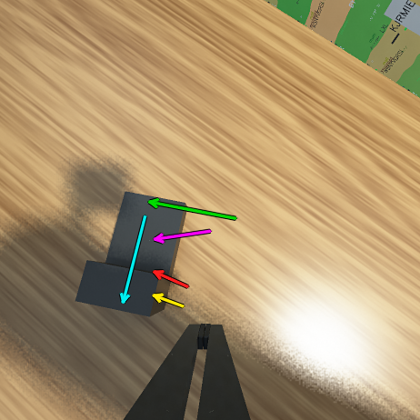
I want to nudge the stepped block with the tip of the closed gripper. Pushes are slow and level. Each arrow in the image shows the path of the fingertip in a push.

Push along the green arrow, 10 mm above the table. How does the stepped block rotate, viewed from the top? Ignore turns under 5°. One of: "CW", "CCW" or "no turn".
CCW

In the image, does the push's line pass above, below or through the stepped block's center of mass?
Above it

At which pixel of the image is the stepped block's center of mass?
(137, 263)
